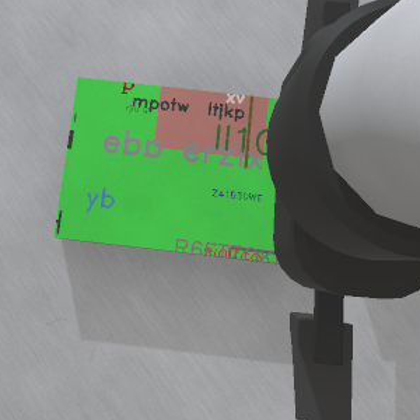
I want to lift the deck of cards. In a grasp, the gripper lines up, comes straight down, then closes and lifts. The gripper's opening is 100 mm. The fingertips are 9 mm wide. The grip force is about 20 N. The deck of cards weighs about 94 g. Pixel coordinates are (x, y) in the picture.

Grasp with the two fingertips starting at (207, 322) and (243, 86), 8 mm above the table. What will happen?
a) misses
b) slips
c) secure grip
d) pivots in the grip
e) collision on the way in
c
